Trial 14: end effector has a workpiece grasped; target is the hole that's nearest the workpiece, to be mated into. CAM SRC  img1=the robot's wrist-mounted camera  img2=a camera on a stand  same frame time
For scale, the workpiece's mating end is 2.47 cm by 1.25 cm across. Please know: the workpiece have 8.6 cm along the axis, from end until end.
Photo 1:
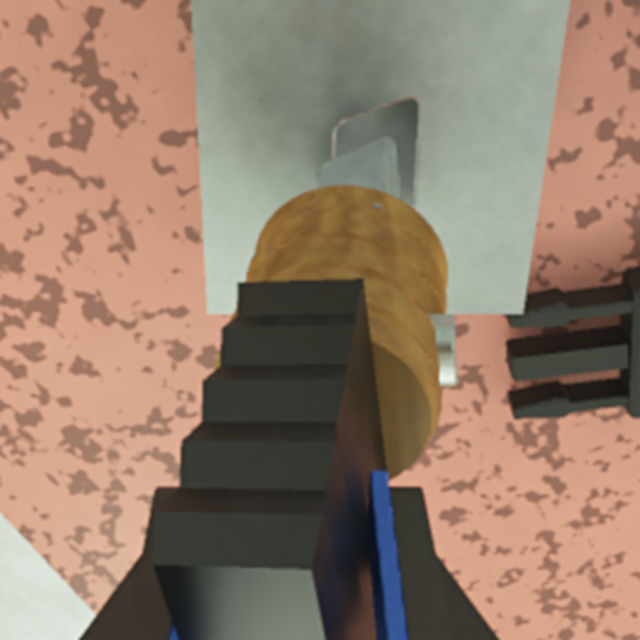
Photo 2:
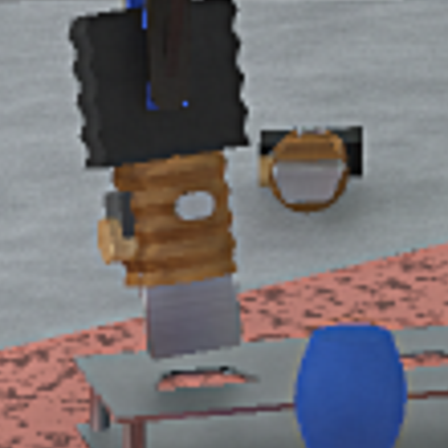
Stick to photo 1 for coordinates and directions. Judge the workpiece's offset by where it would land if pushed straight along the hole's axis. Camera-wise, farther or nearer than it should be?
Farther
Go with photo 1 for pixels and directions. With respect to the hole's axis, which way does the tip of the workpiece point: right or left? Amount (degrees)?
Right, 10°
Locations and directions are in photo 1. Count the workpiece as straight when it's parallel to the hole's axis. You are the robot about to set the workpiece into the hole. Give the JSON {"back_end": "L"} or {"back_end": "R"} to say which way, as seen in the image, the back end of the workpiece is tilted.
{"back_end": "L"}
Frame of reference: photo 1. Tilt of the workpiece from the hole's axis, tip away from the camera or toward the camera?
Toward
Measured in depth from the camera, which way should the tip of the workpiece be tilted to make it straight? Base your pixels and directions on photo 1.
Away from the camera
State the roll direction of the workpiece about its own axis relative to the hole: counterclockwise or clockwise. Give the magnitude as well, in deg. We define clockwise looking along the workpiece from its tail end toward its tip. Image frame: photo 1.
Counterclockwise, 8°
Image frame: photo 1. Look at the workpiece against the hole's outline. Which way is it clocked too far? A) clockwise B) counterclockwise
B
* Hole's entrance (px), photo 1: x=375, y=174
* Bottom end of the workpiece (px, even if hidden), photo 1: x=362, y=206
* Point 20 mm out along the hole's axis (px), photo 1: x=385, y=232
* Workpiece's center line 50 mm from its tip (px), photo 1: x=320, y=421
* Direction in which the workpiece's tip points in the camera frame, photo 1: [0.16, -0.58, 0.80]
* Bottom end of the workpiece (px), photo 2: x=189, y=351
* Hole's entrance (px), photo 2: x=201, y=377
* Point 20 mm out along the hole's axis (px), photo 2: x=201, y=300
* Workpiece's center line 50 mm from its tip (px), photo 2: x=166, y=152
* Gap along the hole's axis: 6 mm
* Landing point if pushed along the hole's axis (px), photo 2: x=189, y=375
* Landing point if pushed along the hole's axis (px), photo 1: x=360, y=188
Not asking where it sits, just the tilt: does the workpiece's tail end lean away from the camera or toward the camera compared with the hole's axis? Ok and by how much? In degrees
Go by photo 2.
Away, 8°
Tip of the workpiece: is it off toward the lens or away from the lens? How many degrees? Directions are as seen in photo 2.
Toward the lens, 8°
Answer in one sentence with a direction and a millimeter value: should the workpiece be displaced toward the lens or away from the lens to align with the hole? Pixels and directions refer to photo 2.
It should be displaced 2 mm toward the lens.
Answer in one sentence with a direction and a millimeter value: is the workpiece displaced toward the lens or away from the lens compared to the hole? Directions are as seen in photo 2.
It is displaced 2 mm away from the lens.
